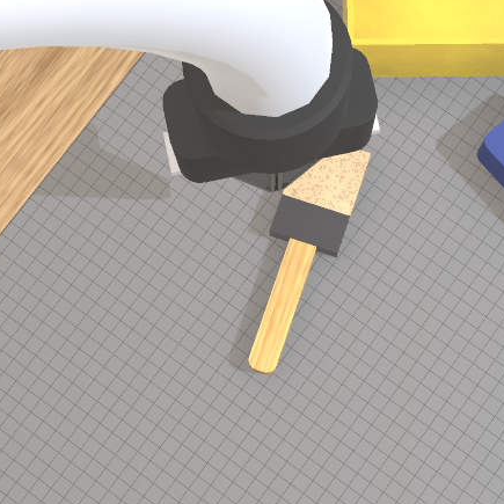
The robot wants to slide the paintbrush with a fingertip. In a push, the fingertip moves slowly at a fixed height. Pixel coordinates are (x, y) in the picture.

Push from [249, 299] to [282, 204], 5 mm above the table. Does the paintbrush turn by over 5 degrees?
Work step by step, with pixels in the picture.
In the picture, it goes mostly up.
The center of mass is at [306, 236].
The push's line passes left of the center of mass.
Pushing up, left of the center of mass, turns it clockwise.
Answer: Yes
